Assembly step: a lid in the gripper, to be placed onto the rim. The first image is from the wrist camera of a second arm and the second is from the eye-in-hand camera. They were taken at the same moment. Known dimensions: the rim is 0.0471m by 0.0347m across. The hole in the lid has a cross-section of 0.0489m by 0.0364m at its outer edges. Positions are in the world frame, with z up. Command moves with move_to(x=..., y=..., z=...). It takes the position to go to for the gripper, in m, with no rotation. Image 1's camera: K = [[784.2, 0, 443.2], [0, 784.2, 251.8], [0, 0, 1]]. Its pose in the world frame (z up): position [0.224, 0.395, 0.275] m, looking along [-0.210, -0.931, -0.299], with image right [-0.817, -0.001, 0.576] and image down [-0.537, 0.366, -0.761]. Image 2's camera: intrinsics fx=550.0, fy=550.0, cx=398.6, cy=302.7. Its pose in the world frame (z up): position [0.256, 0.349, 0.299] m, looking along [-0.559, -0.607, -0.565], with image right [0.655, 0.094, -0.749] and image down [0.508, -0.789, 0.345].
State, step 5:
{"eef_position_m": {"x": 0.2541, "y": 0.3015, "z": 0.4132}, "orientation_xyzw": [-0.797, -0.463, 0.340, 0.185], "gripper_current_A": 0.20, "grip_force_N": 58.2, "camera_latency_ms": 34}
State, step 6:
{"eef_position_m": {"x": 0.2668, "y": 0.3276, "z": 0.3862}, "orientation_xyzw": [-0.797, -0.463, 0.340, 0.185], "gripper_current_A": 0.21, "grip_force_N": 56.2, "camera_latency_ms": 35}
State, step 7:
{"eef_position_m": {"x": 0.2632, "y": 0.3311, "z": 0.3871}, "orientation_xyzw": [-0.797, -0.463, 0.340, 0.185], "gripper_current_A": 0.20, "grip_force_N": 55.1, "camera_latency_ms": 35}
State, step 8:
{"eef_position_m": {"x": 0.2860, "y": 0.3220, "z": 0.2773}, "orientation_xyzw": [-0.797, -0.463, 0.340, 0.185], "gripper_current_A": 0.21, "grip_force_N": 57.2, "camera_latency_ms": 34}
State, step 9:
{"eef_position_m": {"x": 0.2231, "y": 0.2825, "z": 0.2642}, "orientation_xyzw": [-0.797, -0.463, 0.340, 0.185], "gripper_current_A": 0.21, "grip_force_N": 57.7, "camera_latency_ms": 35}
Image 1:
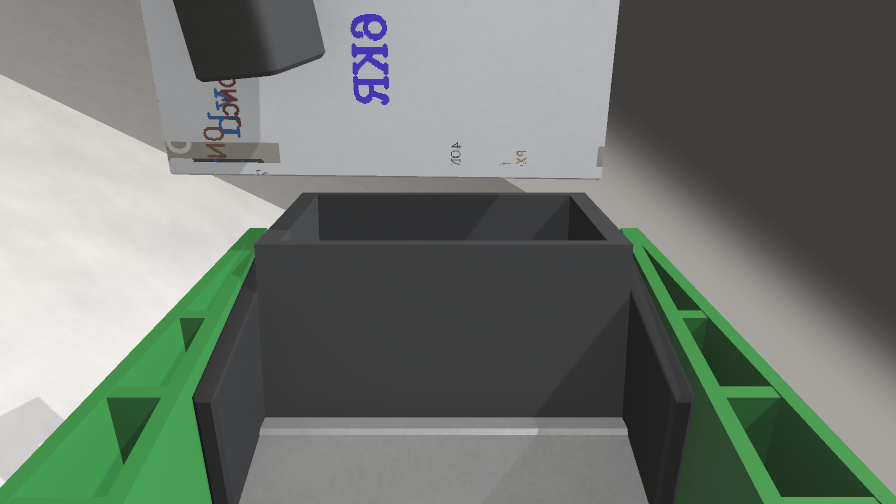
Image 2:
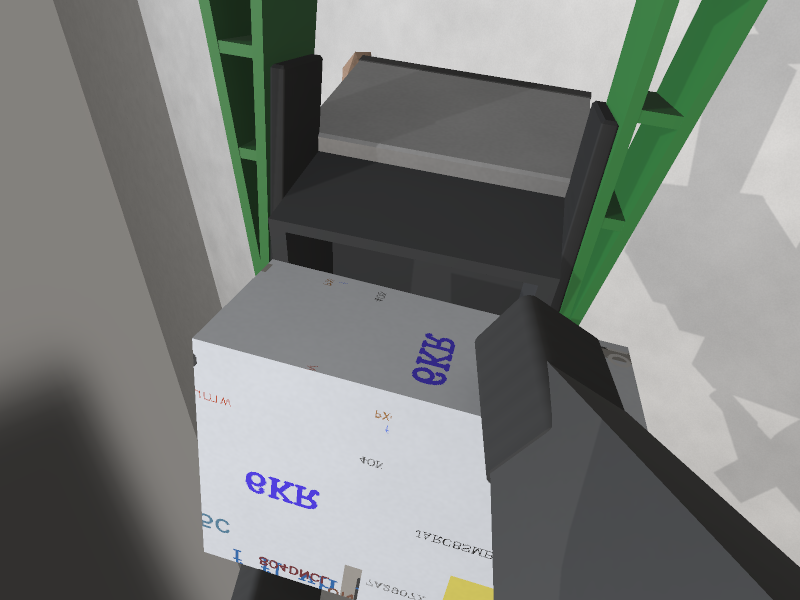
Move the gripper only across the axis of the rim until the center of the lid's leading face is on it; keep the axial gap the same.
move_to(x=0.2179, y=0.2871, z=0.2685)
